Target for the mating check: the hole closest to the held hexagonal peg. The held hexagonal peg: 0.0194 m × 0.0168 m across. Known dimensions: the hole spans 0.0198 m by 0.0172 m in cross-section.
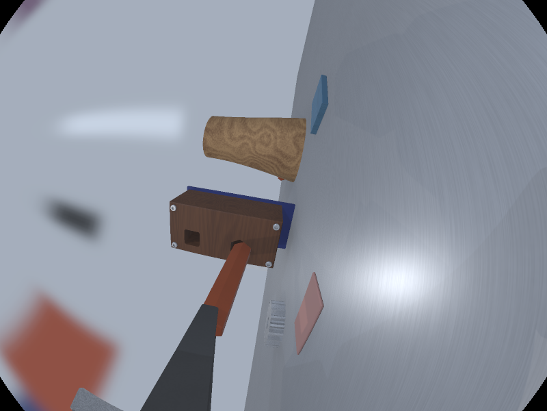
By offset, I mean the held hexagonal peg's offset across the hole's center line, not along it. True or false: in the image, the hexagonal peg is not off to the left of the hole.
True

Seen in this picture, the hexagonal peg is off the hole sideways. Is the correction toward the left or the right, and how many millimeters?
Toward the left, 3.8 mm

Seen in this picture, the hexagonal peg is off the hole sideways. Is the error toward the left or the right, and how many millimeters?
Toward the right, 3.8 mm

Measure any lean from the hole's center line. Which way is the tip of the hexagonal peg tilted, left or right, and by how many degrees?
Right, 3 degrees

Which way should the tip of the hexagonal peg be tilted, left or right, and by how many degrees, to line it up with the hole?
Left, 3 degrees
